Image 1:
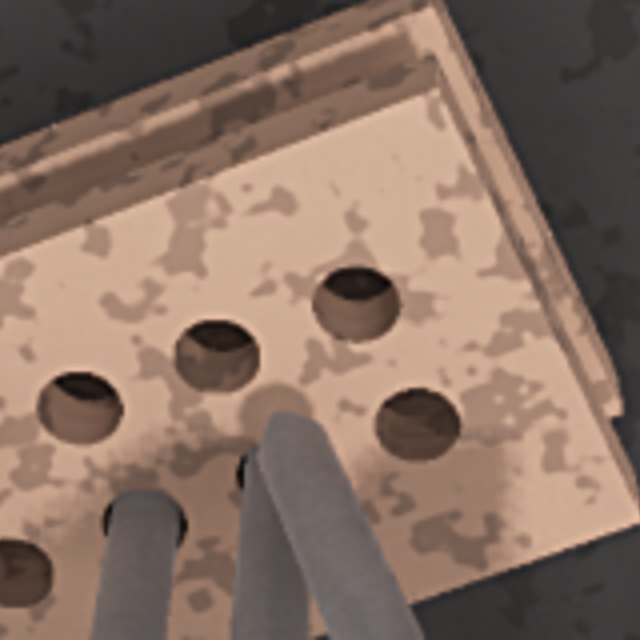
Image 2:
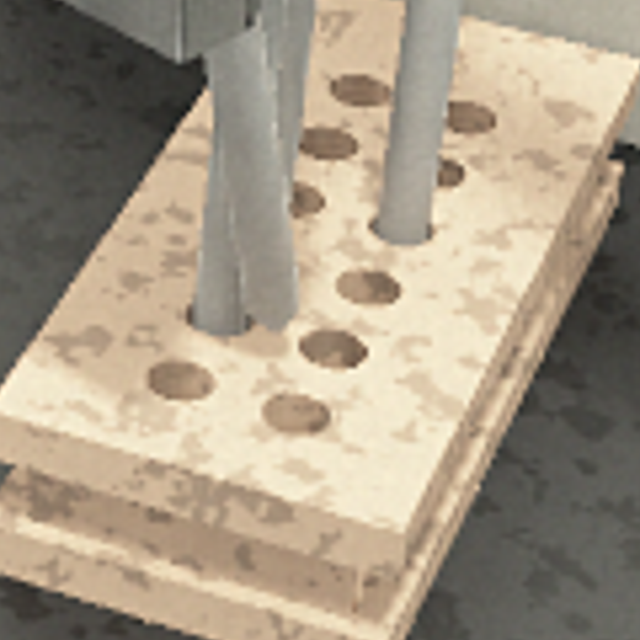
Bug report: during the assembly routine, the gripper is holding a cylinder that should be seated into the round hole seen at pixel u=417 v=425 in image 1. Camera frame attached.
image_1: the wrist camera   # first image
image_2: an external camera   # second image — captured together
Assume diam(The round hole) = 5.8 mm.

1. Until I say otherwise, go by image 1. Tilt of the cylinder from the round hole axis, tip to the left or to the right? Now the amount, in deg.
left, 18°
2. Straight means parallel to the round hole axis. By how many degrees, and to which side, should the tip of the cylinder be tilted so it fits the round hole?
18° to the right
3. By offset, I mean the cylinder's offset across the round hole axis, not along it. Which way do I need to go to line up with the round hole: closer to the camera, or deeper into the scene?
Deeper into the scene.
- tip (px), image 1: (281, 423)
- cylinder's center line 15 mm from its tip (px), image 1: (348, 574)
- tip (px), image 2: (276, 324)
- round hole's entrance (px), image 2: (180, 380)
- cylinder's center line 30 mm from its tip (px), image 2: (237, 75)
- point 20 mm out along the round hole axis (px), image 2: (202, 182)
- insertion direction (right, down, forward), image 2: [-0.01, 0.84, 0.55]
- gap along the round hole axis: 3.0 mm
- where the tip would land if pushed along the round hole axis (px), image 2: (273, 353)
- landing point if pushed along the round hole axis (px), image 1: (283, 394)
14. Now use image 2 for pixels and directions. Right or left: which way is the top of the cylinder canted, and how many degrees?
Left, 11 degrees
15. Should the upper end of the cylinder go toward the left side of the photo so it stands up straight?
No
